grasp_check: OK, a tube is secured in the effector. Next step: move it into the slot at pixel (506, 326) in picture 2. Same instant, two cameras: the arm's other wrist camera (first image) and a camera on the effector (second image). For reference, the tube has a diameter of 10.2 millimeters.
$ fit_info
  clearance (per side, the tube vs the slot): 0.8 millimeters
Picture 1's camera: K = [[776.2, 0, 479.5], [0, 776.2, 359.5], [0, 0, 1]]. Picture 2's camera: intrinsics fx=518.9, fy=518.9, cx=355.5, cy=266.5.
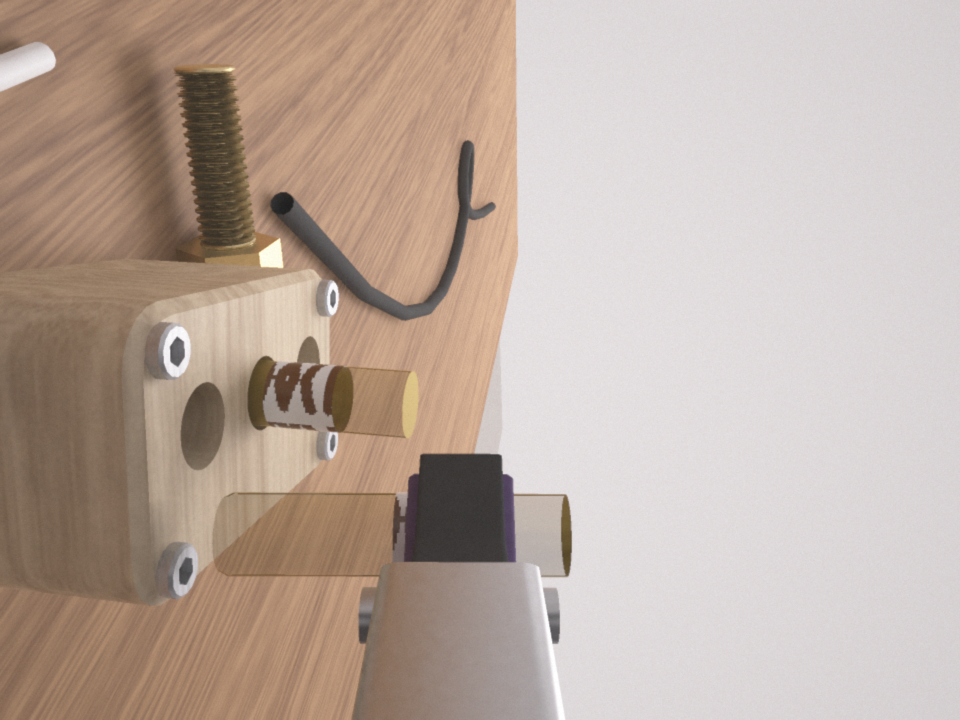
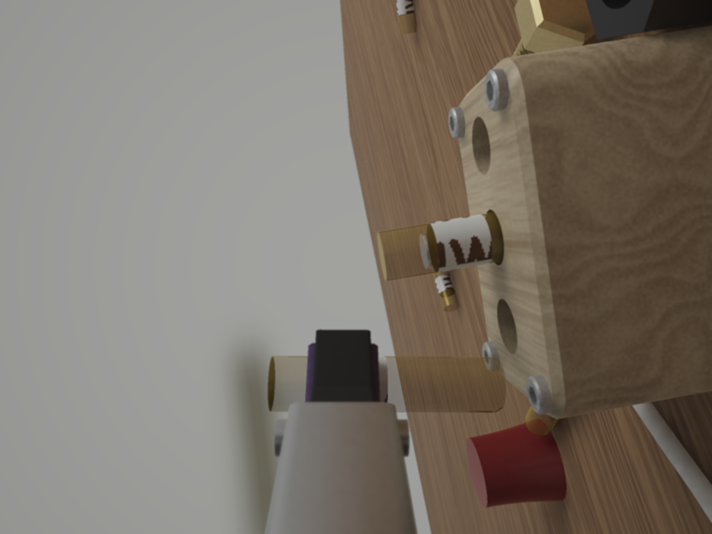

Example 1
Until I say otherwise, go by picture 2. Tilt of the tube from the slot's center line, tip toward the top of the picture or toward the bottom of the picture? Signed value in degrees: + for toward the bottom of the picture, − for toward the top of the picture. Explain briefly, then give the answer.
Tip at (498, 384)
30 mm back along its center line: (339, 383)
If it were straight, that would be at (341, 412)
The difference has a component of 28.8 px toward the top of the picture
At about 5.5 px/mm, that's 28.8 / 5.5 = 5.2 mm
Its rear end leans asin(5.2 / 30) = 10° that way, so its tip points toward the bottom of the picture
Final answer: 10
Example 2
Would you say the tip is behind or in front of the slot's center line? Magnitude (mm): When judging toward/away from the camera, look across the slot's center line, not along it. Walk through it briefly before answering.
Picture 2: tip at (498, 384), slot at (506, 326)
Picture 1: tip at (224, 533), slot at (203, 426)
Let g be the gap along the axis, d the offset away from picture 2's camera, and s the offset downward in picture 2
s ≈ 10.8 mm
In picture 2 it looks 3.7 mm out along the axis: 0.96 g + 0.29 d - 0.01 s = 3.7
In picture 1 it looks 13.1 mm across the axis (down is positive): -0.82 d + 0.58 s = 13.1
Solving: g = 6.5 mm, d = -8.3 mm
Final answer: 8.3 mm in front
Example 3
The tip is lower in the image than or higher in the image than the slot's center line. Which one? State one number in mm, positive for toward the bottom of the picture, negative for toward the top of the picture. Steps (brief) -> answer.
Tip at (498, 384), slot at (506, 326)
Gap along the axis ≈ 6.6 mm
Pushed straight in, it lands at (532, 378)
Its miss has a component of 55.7 px toward the bottom of the picture
Scale that way ≈ 5.14 px/mm
Offset = 55.7 / 5.14 = 10.8 mm
Final answer: 10.8
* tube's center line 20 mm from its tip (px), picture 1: (385, 534)
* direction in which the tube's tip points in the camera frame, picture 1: [-1.00, -0.01, -0.02]
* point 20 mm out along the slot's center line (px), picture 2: (412, 342)
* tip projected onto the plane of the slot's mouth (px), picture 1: (175, 528)
